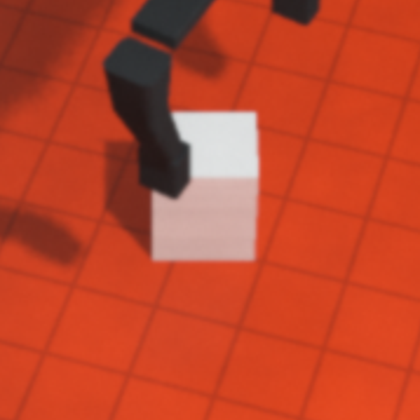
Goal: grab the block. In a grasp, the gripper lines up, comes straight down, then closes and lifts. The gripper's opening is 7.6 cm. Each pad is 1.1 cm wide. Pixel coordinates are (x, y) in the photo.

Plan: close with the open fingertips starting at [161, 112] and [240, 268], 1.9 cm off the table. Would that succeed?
Yes
